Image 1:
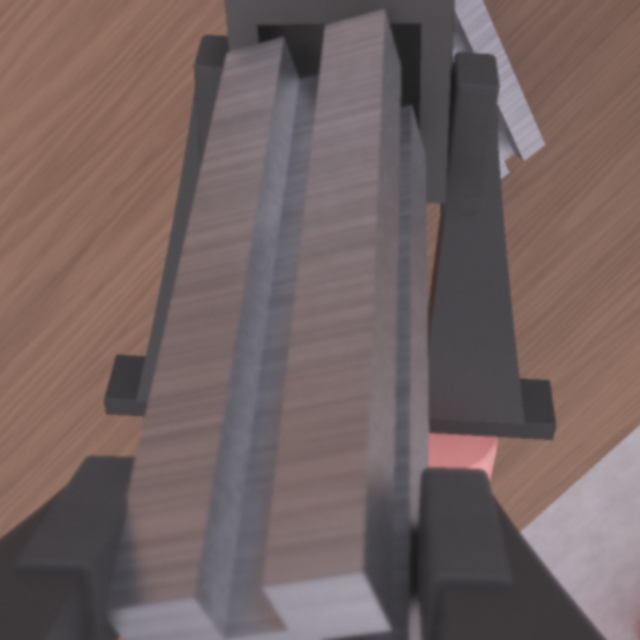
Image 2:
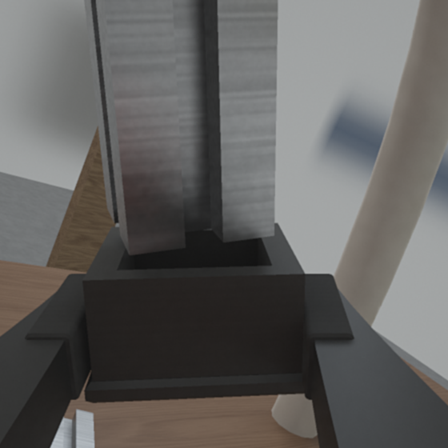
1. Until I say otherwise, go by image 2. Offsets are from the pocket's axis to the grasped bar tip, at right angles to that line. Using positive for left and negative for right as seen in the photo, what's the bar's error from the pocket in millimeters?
+1.9 mm

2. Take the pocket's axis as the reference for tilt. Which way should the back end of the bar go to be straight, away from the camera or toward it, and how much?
Away from the camera, 6.6 degrees.

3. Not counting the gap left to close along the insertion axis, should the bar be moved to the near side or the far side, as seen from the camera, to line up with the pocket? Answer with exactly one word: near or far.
near

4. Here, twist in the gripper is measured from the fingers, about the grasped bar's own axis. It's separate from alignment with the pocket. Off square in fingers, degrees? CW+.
-17.6°

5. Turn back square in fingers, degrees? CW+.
+17.6°

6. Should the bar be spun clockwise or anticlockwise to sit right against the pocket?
clockwise
